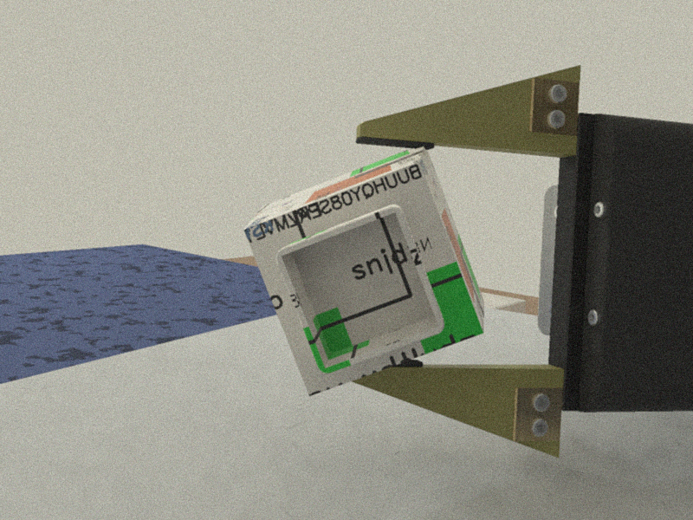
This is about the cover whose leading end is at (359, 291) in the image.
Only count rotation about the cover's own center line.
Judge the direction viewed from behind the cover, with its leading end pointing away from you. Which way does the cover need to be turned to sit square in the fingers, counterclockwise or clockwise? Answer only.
counterclockwise

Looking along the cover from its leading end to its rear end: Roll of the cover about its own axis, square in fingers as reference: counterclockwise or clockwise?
counterclockwise
